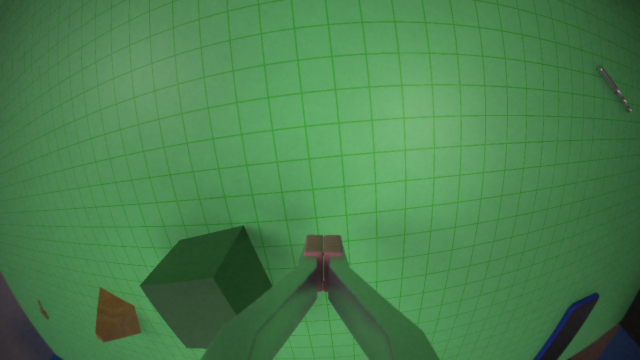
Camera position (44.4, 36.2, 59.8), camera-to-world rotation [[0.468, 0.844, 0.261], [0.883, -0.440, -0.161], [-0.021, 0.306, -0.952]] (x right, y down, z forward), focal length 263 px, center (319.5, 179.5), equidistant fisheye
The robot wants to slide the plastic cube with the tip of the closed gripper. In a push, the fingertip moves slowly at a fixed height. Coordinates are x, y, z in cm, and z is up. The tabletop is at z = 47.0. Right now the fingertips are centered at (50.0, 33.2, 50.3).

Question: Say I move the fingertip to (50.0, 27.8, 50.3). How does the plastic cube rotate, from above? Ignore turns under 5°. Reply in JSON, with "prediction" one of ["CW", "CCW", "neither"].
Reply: {"prediction": "neither"}

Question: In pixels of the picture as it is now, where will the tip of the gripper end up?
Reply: (229, 290)

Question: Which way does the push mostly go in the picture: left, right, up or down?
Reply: left

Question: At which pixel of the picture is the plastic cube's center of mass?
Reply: (212, 289)

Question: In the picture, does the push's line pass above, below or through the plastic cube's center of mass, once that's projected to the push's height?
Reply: Through it
